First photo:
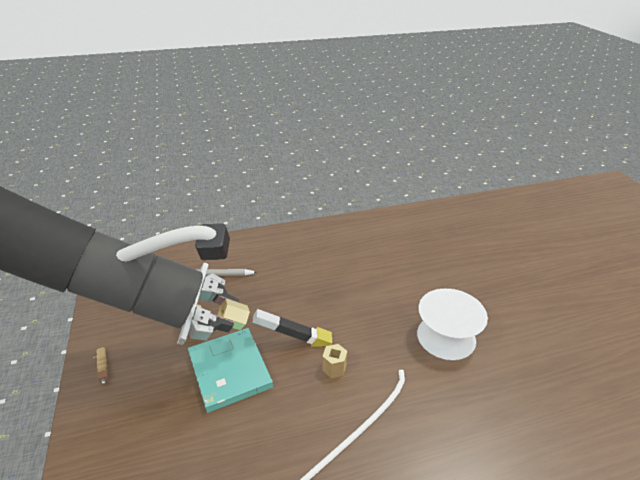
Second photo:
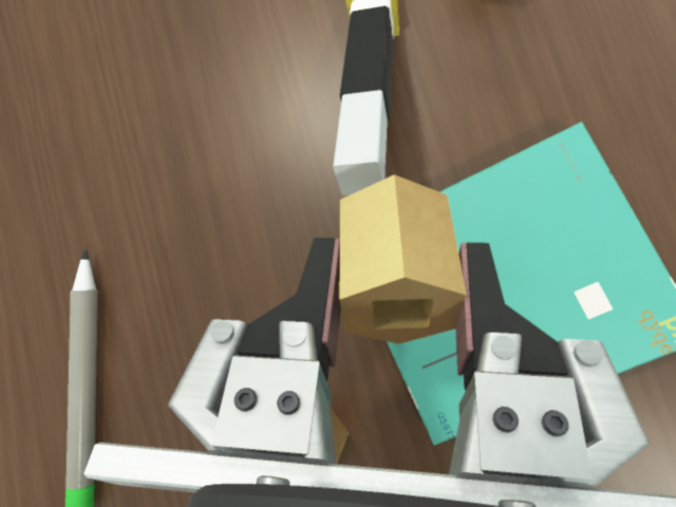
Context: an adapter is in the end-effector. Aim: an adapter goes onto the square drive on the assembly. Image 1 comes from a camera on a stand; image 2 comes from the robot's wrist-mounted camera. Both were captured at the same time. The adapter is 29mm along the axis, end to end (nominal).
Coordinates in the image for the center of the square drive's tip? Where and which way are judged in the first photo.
x=255, y=315

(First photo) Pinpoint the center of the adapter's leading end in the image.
x=243, y=317

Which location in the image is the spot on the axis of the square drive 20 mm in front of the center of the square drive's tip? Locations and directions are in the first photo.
x=240, y=310

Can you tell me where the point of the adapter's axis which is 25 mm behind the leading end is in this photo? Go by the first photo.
x=224, y=311

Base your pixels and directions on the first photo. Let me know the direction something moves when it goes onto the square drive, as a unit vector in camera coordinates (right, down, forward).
[0.86, 0.38, 0.34]

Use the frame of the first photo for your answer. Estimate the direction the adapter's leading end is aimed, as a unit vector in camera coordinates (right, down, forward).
[0.83, 0.35, 0.44]

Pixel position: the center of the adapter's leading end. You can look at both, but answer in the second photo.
x=392, y=216

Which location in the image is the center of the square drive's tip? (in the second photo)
x=359, y=179

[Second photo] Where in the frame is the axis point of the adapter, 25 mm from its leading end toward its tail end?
x=400, y=300

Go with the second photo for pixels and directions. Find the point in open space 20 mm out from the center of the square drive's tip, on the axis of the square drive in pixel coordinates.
x=354, y=237

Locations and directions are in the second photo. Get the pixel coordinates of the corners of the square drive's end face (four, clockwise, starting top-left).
x=332, y=165, x=378, y=161, x=384, y=192, x=342, y=195

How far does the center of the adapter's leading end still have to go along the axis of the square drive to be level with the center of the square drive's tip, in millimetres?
14.3 mm

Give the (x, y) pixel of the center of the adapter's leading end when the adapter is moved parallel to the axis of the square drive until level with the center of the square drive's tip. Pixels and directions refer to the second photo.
x=393, y=175

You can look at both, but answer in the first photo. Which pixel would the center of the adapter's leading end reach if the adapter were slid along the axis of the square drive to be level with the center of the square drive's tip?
x=254, y=321

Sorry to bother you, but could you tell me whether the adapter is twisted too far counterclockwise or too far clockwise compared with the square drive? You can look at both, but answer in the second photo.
Clockwise

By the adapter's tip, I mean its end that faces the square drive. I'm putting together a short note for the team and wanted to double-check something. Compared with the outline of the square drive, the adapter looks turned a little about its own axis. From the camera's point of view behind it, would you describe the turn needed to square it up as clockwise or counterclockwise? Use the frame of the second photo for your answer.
Counterclockwise

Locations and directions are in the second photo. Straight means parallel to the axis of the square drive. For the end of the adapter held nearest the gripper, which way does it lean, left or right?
right

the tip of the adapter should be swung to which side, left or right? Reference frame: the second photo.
right

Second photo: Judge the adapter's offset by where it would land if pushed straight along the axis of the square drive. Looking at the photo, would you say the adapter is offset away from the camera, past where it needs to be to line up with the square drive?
No

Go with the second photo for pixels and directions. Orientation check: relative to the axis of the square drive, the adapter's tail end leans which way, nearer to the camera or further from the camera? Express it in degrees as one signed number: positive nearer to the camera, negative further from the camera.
4

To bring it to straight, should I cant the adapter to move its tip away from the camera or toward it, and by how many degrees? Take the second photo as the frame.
Tip toward the camera, 4°

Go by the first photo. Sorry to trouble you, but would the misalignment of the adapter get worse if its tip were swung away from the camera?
Yes
